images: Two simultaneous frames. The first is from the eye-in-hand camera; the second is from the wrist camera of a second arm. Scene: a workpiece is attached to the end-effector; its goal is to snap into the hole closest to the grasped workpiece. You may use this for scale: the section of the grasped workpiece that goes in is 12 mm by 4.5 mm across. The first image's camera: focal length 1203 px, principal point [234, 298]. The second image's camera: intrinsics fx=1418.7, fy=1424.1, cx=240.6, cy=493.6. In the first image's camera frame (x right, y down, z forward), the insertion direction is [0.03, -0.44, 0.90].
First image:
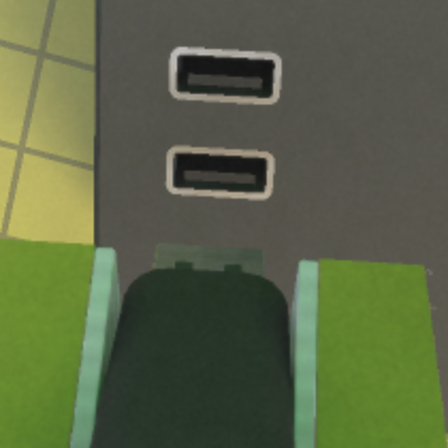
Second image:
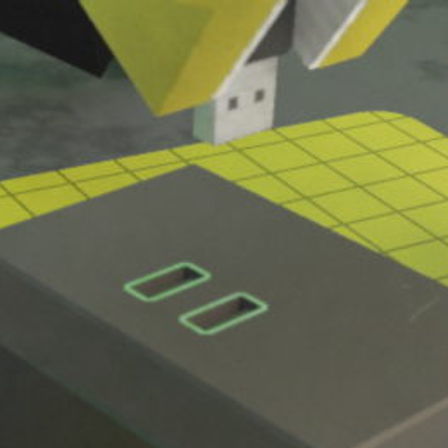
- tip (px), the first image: [209, 263]
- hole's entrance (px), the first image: [219, 172]
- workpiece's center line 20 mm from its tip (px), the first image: [202, 349]
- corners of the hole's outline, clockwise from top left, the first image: [173, 151], [268, 157], [265, 193], [172, 187]
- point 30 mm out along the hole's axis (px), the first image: [209, 265]
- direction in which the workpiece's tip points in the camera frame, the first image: [0.02, -0.44, 0.90]
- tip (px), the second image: [232, 132]
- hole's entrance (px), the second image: [223, 313]
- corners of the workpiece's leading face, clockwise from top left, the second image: [192, 137], [251, 118], [272, 128], [213, 147]
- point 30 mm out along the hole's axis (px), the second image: [233, 131]
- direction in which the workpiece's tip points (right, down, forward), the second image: [-0.06, 0.81, 0.59]
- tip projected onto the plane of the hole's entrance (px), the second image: [223, 313]
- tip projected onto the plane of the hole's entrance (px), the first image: [219, 172]
